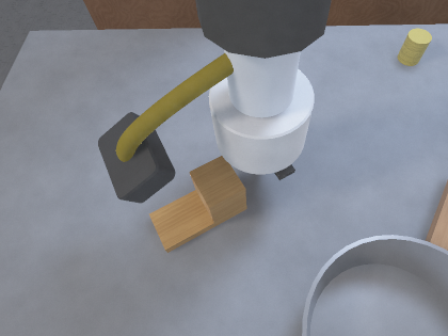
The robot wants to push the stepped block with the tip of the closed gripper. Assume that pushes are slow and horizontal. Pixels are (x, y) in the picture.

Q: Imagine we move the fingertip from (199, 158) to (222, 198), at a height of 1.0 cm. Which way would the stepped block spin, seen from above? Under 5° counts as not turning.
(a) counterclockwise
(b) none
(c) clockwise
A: c
